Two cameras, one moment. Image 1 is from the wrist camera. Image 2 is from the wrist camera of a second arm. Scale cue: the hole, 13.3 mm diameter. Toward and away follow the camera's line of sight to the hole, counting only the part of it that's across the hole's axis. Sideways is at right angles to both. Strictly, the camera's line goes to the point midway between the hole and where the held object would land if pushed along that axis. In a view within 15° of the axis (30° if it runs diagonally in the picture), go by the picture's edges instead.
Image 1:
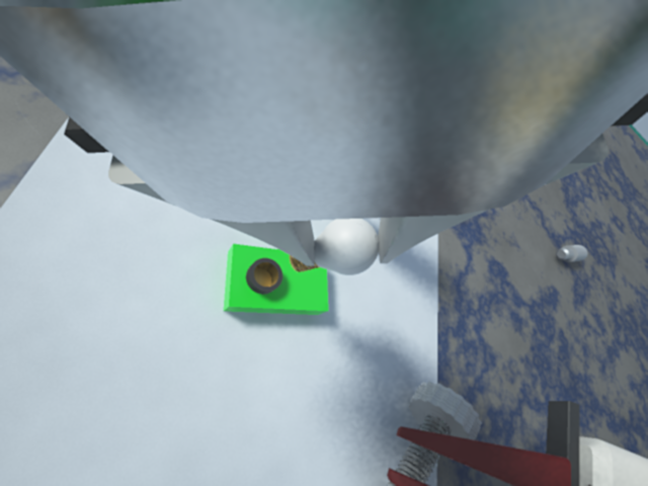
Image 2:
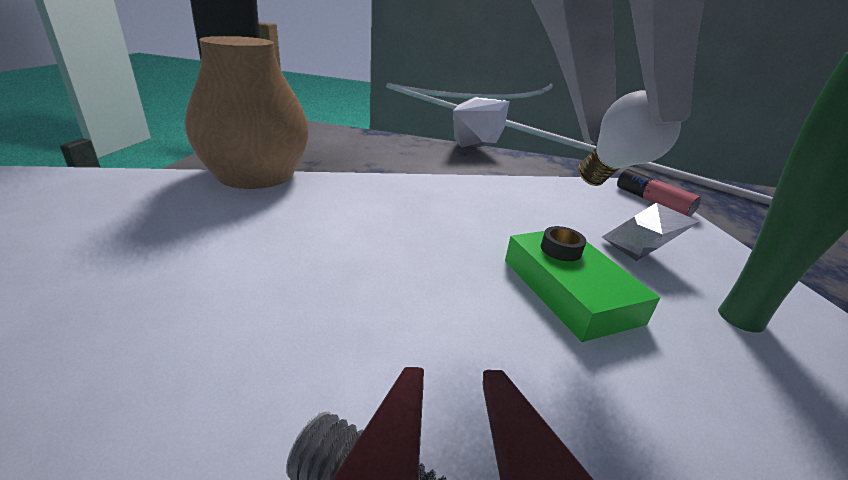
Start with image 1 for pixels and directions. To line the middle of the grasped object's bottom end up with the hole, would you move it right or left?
left
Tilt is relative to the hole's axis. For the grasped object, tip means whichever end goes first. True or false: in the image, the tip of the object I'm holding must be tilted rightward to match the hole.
True
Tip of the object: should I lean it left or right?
Right.
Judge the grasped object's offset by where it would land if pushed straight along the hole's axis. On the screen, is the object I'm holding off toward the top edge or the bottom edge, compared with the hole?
bottom
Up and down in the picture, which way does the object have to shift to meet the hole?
Up
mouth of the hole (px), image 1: [266, 274]
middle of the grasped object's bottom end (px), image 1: [296, 259]
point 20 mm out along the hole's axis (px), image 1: [279, 263]
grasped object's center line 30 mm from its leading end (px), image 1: [356, 243]
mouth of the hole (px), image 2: [565, 236]
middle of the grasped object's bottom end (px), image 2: [590, 174]
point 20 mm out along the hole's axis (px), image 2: [577, 195]
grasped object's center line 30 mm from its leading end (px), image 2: [646, 121]
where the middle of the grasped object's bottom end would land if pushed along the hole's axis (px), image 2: [568, 241]
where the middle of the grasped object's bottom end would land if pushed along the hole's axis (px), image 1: [274, 277]
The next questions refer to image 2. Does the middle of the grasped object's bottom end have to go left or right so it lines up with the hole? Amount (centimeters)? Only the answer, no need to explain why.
left, 0.21 cm
